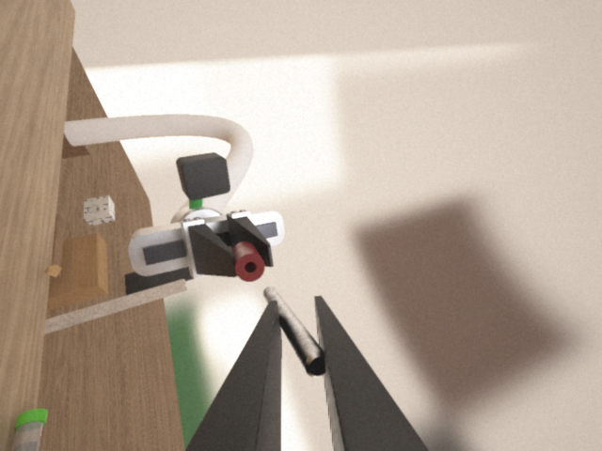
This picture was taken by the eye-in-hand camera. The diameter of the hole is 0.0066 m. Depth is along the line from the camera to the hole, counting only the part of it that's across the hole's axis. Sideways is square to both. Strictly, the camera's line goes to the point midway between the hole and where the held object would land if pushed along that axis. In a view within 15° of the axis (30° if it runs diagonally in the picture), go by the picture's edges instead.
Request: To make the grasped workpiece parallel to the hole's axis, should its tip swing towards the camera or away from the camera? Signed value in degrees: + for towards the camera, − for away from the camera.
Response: 5
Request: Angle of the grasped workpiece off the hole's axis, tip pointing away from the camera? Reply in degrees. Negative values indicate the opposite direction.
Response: 5
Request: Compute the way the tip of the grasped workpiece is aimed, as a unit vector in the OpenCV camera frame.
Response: [-0.28, -0.03, 0.96]
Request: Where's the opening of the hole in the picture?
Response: (250, 267)
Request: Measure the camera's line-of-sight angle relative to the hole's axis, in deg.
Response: 17°
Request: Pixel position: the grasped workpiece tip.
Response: (269, 292)
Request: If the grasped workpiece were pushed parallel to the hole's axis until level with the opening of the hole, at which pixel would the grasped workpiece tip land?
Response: (255, 265)
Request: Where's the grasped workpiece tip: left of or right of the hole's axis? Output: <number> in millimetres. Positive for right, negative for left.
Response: 3.1
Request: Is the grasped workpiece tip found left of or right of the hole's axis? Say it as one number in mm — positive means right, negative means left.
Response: 3.1
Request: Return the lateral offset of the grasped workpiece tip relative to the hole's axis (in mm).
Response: 3.2 mm
